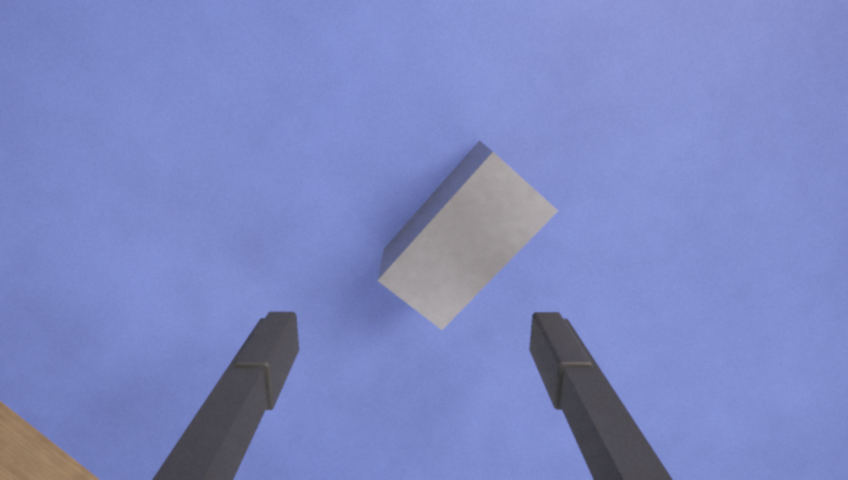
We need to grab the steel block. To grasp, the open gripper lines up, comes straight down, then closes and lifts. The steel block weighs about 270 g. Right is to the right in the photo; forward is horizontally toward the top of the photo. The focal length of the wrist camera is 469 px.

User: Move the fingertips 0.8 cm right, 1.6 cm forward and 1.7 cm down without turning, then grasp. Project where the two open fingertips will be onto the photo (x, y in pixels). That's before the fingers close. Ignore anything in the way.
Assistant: (329, 264) and (544, 265)

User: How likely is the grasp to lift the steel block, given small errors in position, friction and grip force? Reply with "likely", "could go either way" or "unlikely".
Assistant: likely
